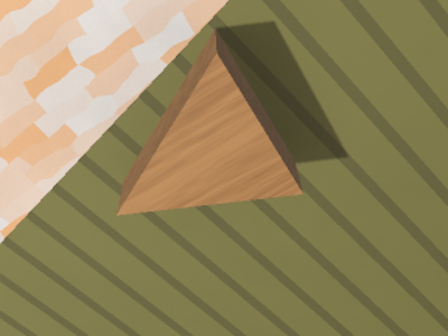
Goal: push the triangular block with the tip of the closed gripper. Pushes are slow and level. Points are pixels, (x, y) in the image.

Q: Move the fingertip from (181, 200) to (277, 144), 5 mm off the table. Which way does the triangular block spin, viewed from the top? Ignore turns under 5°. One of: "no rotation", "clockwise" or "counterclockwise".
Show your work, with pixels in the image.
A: In the image, it goes mostly right.
The center of mass is at (210, 142). Projected to the push's height, it's at (210, 131).
The push's line passes below the center of mass.
Pushing right, below the center of mass, turns it counterclockwise.
Answer: counterclockwise
